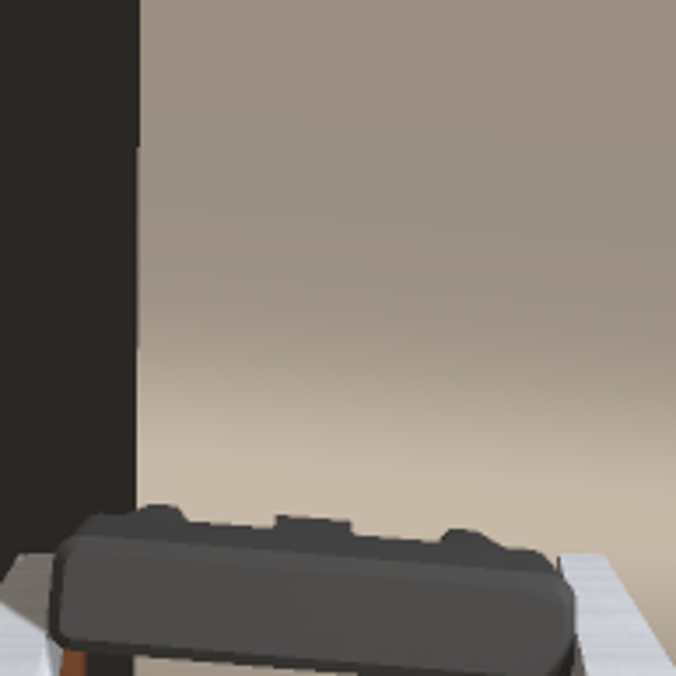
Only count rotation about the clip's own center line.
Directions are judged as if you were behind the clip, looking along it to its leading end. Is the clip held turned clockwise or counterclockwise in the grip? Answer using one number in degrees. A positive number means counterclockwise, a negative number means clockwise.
-4.5

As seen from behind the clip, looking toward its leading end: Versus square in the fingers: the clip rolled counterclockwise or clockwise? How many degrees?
4.5° clockwise
